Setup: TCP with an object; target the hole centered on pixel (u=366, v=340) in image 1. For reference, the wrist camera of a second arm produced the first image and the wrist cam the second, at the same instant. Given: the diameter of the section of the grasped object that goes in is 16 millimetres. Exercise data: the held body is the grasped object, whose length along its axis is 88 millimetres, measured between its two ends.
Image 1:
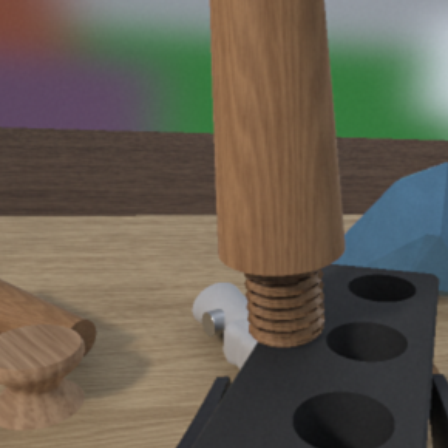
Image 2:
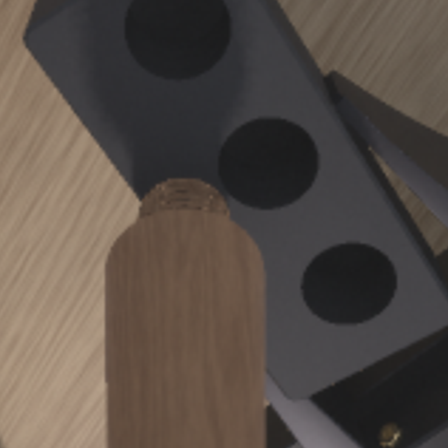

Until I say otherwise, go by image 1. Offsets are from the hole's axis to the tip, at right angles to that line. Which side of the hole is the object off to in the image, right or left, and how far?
Left, 16.5 mm
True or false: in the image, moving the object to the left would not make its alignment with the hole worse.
False
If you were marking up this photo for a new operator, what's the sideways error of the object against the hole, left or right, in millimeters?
Left, 16.5 mm
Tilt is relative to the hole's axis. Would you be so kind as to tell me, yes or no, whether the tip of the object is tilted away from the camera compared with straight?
Yes
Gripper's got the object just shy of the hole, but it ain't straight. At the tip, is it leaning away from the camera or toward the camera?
Away
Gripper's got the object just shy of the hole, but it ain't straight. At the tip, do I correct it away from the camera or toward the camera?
Toward
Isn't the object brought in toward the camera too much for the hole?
No
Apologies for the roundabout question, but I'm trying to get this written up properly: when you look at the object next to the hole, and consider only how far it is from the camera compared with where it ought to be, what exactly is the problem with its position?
It's too far from the camera
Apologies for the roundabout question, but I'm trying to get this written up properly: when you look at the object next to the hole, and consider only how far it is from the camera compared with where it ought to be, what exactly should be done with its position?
Move it closer to the camera
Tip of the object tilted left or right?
Right
